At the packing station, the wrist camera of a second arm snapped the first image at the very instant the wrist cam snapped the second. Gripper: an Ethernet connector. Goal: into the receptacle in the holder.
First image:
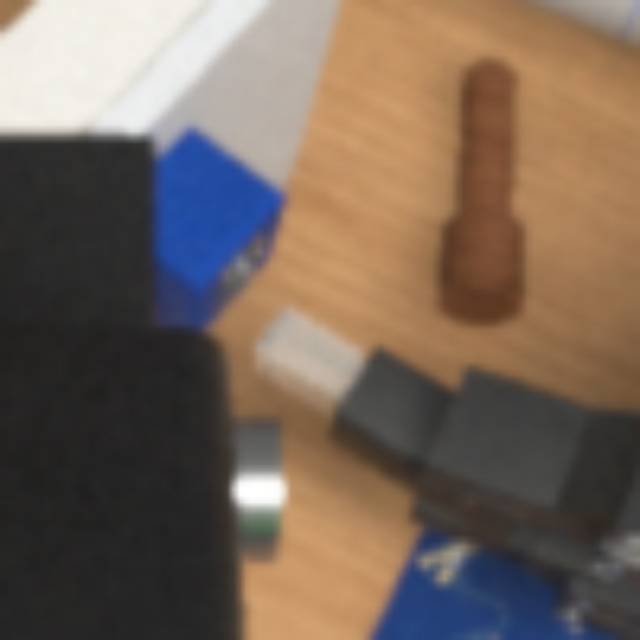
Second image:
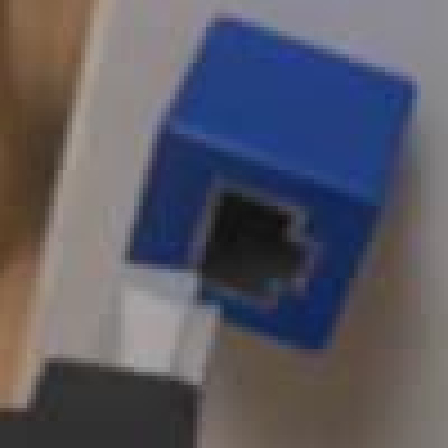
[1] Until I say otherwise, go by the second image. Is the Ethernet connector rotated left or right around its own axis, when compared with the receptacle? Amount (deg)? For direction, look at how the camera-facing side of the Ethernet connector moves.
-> left, 10.9°
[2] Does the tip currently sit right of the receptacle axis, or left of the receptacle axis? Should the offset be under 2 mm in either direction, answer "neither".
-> left
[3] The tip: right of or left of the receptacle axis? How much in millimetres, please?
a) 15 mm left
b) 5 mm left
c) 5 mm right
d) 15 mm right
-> b
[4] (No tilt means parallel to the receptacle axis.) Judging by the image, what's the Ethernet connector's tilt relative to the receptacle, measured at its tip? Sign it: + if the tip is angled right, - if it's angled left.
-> -4.4°
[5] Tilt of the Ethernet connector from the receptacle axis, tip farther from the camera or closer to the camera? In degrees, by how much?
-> farther, 3.0°
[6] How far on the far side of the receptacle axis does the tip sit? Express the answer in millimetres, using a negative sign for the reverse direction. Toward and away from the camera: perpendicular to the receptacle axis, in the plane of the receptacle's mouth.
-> 3
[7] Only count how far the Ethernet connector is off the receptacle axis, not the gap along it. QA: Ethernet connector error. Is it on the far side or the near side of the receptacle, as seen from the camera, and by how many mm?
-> Far side, 3 mm
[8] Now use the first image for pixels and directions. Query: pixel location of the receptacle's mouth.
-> [237, 273]
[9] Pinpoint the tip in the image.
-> [267, 341]
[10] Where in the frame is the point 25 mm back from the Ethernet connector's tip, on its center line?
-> [410, 428]
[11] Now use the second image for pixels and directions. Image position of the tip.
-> [159, 315]
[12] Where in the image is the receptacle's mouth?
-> [243, 245]
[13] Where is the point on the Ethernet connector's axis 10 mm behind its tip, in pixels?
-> [134, 394]
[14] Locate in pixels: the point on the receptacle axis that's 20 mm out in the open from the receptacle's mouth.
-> [182, 400]
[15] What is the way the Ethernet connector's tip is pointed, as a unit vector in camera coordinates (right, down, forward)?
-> [0.22, -0.60, 0.77]
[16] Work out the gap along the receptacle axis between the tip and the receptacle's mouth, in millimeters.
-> 10 mm
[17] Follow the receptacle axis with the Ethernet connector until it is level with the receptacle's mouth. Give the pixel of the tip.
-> [189, 244]
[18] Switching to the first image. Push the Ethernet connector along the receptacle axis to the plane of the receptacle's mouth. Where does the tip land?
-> [215, 302]
